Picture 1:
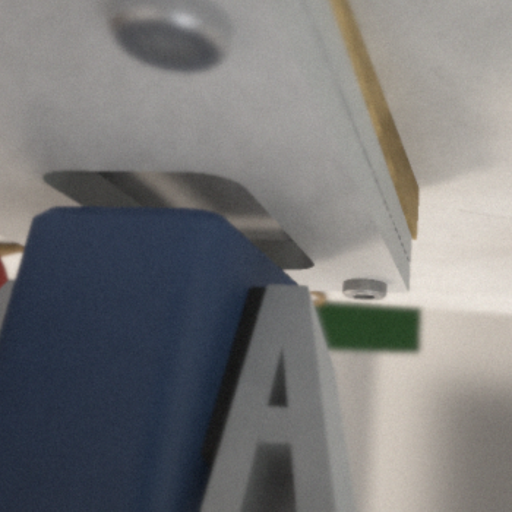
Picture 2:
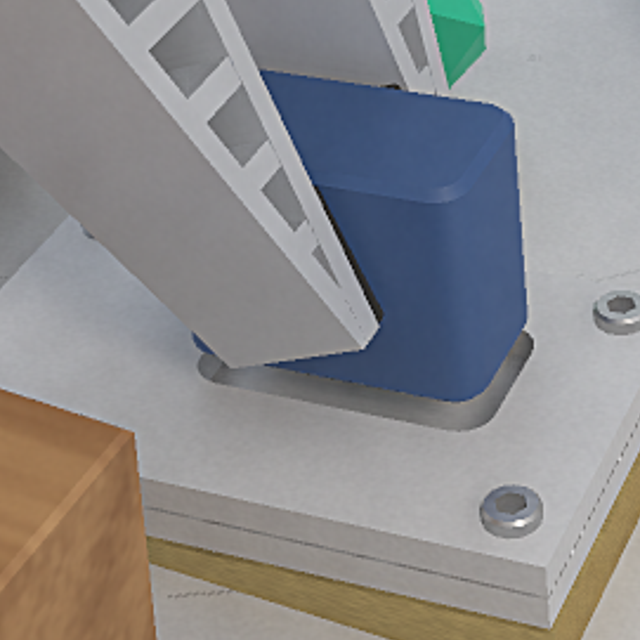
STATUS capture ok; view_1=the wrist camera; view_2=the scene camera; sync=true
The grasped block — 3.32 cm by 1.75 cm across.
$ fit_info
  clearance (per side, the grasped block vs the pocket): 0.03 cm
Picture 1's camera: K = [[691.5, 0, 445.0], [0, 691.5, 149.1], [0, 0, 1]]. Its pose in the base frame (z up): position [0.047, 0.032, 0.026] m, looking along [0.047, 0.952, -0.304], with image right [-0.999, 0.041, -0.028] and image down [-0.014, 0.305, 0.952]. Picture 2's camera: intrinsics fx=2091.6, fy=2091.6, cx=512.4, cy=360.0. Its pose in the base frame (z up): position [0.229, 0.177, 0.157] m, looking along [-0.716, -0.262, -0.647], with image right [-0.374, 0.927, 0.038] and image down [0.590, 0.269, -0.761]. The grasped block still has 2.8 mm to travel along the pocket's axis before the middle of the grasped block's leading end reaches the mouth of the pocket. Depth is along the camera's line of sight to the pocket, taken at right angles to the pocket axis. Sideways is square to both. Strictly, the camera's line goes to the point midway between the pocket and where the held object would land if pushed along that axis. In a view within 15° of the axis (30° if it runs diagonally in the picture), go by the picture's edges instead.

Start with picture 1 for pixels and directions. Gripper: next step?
It's lined up and straight, so slide it straight in.
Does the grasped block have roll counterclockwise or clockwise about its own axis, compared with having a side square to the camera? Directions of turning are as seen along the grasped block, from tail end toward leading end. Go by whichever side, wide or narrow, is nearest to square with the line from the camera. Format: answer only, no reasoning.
Counterclockwise
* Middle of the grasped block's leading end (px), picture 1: [195, 255]
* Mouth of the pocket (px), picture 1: [202, 230]
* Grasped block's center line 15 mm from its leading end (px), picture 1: [167, 407]
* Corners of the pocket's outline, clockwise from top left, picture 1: [23, 170], [231, 172], [320, 270], [183, 267]
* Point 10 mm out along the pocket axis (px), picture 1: [184, 325]
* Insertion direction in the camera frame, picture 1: [0.03, -0.92, 0.40]
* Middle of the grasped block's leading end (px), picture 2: [361, 333]
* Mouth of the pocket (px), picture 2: [365, 354]
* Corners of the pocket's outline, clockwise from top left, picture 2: [261, 279], [544, 332], [481, 437], [184, 376]
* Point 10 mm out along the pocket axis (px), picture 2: [355, 278]
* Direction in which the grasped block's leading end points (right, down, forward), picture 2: [0.06, 0.78, 0.62]
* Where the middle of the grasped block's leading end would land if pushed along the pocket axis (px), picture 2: [364, 354]
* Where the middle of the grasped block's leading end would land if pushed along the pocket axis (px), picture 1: [200, 230]
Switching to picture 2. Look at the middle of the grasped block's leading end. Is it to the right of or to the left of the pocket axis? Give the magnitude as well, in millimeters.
0.2 mm left
